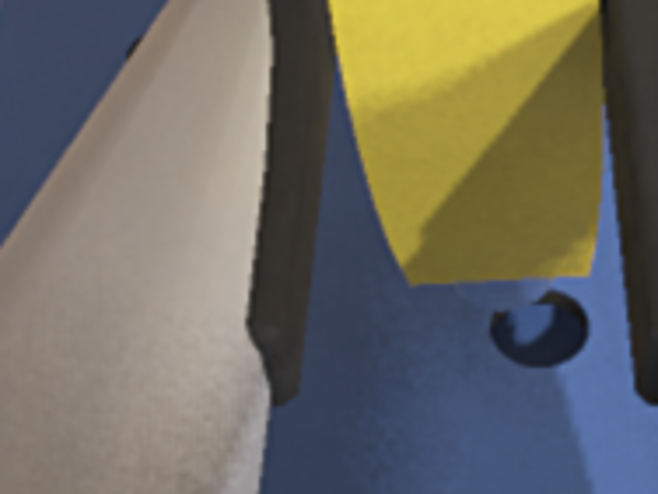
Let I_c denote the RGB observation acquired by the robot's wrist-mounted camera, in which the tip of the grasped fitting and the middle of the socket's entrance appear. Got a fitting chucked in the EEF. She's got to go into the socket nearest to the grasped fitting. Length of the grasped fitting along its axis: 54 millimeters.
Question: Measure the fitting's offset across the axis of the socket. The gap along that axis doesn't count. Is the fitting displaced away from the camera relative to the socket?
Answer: No
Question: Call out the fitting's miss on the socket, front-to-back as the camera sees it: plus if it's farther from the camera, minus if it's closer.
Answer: -1 mm
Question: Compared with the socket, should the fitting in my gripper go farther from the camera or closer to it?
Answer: It should go farther from the camera.
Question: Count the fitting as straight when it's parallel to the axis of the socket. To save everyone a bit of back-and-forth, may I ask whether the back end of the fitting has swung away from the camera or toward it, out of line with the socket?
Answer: Away
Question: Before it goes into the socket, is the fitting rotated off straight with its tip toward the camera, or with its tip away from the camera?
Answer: It's rotated with its tip toward the camera.
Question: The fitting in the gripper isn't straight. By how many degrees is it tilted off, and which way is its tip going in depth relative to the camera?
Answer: 9°, tip toward the camera
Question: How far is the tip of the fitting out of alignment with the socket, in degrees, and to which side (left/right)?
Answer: 6 degrees, right
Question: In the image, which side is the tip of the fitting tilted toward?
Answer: Right
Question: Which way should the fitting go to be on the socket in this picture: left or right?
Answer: right
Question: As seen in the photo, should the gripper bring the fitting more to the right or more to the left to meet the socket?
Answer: It should bring it more to the right.
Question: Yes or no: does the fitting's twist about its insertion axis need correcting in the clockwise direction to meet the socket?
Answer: No
